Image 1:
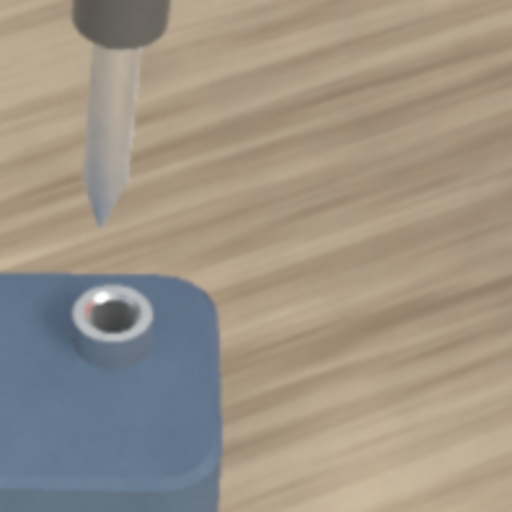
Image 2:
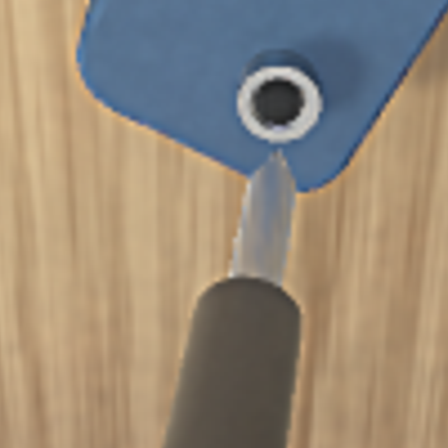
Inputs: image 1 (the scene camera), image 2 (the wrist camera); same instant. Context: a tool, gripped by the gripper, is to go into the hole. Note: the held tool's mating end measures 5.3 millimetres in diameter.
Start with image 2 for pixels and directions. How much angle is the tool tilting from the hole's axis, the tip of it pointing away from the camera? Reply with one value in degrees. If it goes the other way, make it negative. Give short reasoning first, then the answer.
Tip at (278, 153)
30 mm back along its center line: (250, 308)
If it were straight, that would be at (277, 302)
The difference has a component of 7.6 px away from the camera
At about 8.78 px/mm, that's 7.6 / 8.78 = 0.9 mm
Its tail end leans asin(0.9 / 30) = 2° that way, so its tip points towards the camera
Final answer: -2

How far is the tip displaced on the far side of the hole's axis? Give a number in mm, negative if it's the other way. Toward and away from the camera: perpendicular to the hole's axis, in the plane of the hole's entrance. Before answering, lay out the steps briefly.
Image 2: tip at (278, 153), hole at (279, 104)
Image 1: tip at (100, 224), hole at (112, 313)
Let g be the gap along the axis, d the offset away from image 2's camera, and s the offset to the right in image 2
s ≈ 0.0 mm
In image 2 it looks 5.3 mm out along the axis: 0.44 g + 0.9 d = 5.3
In image 1 it looks 10.4 mm out along the axis: 0.7 g + 0.33 d + 0.63 s = 10.4
Solving: g = 15.7 mm, d = -1.8 mm
Final answer: -1.8
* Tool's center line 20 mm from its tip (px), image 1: (112, 101)
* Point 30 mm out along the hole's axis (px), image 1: (113, 127)
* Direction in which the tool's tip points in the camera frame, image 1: [-0.04, 0.67, 0.74]
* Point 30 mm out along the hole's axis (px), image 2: (278, 233)
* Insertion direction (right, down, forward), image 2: [-0.06, -0.60, 0.80]
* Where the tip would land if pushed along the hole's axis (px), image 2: (278, 91)
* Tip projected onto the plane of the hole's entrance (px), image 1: (100, 317)
